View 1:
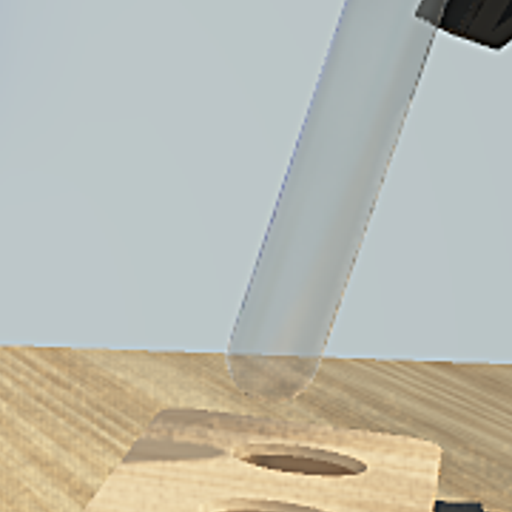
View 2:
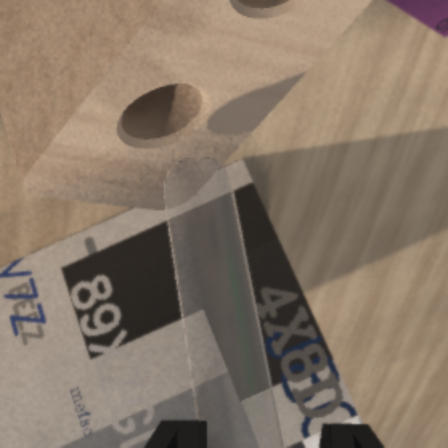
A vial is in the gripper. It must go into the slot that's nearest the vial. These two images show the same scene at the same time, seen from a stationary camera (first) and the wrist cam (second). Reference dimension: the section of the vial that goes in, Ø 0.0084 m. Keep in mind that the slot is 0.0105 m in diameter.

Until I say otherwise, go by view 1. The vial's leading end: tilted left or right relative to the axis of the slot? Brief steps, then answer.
Leading end at (257, 398)
30 mm back along its center line: (367, 84)
If it were straight, that would be at (296, 71)
The difference has a component of 71.3 px right
At about 11.47 px/mm, that's 71.3 / 11.47 = 6.2 mm
Its back end leans asin(6.2 / 30) = 12° that way, so its leading end points left
Final answer: Left
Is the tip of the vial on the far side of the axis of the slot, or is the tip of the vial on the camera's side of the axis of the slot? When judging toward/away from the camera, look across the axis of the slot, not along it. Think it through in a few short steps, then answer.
View 1: leading end at (257, 398), slot at (298, 459)
View 2: leading end at (193, 163), slot at (164, 116)
Let g be the gap along the axis, d the offset away from view 1's camera, and s the offset to the right in view 1
s ≈ -4.2 mm
In view 1 it looks 5.1 mm out along the axis: 0.98 g + 0.21 d = 5.1
In view 2 it looks 1.1 mm across the axis (right is positive): -0.7 d - 0.72 s = 1.1
Solving: g = 4.6 mm, d = 2.7 mm
Final answer: Far side
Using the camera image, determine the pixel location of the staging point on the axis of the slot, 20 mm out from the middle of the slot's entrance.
(325, 241)
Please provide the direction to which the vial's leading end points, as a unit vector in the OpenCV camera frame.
[-0.28, 0.94, 0.20]
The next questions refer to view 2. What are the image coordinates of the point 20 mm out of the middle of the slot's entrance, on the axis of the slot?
(220, 251)
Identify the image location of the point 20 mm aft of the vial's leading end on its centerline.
(217, 302)
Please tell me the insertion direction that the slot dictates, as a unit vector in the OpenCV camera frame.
[-0.32, -0.72, 0.61]
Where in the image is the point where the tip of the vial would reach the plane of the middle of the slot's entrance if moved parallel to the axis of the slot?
(181, 134)
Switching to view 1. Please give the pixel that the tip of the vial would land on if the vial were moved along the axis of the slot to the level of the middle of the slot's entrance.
(252, 447)
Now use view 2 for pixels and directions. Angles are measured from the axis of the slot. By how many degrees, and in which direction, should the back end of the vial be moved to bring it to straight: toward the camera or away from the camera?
7°, away from the camera
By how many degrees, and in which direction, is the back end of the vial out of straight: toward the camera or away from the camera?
7°, toward the camera
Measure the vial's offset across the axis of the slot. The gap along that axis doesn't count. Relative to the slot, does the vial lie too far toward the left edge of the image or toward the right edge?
It lies too far toward the right edge.
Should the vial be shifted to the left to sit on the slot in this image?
Yes
